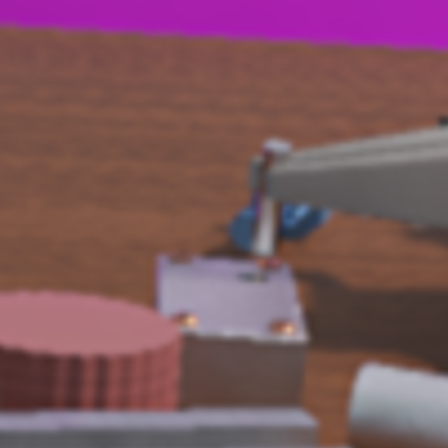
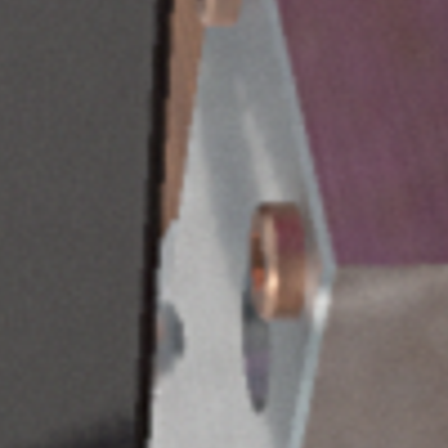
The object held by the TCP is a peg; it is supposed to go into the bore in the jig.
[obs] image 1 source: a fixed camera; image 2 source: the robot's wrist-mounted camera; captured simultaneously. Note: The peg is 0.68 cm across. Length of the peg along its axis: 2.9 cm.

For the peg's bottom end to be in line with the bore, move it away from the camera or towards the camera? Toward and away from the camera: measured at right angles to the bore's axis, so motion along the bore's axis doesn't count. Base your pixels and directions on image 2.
Away

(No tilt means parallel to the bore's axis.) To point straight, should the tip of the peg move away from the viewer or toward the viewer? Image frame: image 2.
away

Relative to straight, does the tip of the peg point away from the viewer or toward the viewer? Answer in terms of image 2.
toward

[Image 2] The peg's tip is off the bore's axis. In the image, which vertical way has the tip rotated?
Up

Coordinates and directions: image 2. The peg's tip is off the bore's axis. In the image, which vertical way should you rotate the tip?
Down

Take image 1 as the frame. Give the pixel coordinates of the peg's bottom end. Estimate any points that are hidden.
(263, 257)

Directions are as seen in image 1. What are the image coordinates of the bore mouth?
(251, 277)

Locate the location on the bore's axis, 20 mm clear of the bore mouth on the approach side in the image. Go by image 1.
(258, 199)

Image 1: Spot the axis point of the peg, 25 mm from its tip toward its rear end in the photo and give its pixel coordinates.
(276, 162)

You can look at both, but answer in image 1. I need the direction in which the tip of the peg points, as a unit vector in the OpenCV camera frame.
[-0.11, 0.96, 0.25]

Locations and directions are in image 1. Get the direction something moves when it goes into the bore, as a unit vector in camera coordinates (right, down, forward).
[-0.07, 0.99, 0.13]

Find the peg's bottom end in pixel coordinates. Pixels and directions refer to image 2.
(183, 333)

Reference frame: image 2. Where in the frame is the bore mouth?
(255, 336)

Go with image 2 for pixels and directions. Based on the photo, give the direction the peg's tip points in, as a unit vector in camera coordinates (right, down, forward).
[0.99, -0.13, -0.05]

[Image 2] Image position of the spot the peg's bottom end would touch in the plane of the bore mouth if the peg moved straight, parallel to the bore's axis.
(270, 332)

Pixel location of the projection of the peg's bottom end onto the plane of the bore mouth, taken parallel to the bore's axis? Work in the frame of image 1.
(261, 275)

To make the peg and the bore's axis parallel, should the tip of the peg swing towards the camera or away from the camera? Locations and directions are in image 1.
Towards
